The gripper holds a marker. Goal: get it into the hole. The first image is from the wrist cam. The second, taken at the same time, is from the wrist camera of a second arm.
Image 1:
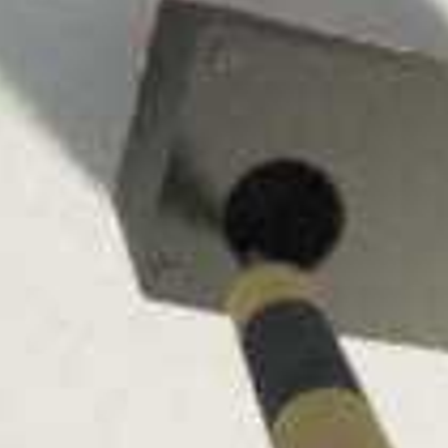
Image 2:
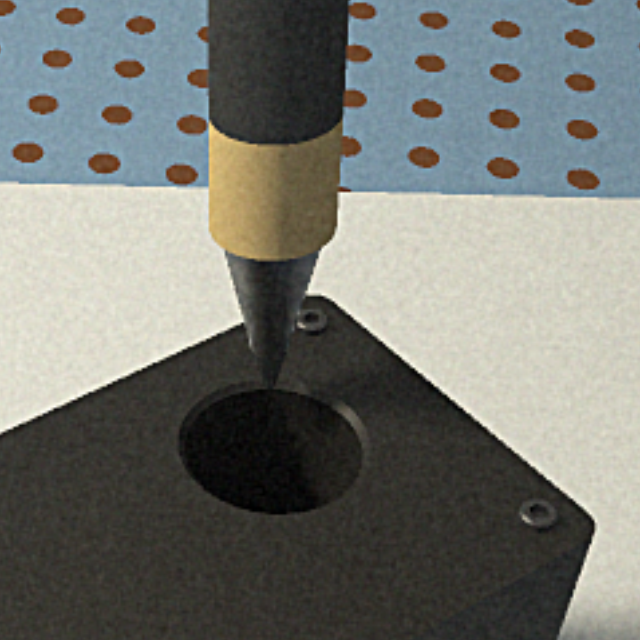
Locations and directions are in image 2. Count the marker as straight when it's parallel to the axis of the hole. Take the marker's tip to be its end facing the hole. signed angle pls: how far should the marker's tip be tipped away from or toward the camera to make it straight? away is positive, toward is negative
+4.7°
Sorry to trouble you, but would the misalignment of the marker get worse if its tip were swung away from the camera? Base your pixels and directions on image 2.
No
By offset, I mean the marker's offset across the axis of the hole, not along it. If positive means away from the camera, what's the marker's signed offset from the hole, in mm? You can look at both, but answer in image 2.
+8.2 mm
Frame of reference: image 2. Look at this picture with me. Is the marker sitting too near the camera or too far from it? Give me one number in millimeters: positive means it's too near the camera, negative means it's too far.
-8.2 mm
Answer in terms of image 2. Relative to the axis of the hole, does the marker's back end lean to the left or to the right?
left
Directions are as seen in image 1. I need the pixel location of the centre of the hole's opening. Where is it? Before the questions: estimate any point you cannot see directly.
[282, 218]
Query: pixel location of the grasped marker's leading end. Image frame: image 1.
[251, 253]
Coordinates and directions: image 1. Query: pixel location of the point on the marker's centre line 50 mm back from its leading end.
[300, 375]
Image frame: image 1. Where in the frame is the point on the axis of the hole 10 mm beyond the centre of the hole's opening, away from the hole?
[294, 232]
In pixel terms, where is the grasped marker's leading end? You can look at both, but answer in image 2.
[268, 386]
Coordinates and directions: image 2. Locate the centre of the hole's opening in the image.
[273, 444]
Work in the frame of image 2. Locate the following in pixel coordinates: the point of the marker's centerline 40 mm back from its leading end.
[275, 92]
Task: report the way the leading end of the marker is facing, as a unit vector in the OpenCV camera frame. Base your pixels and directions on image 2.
[0.10, 0.74, 0.67]
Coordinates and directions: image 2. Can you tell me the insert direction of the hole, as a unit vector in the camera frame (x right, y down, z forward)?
[0.05, 0.68, 0.73]
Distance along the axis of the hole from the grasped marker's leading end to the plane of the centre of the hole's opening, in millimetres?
1.9 mm
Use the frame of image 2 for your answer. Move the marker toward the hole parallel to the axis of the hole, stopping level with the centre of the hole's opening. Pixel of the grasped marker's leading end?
[267, 397]
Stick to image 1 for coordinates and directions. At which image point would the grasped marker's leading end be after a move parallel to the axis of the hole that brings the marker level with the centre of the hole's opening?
[250, 250]
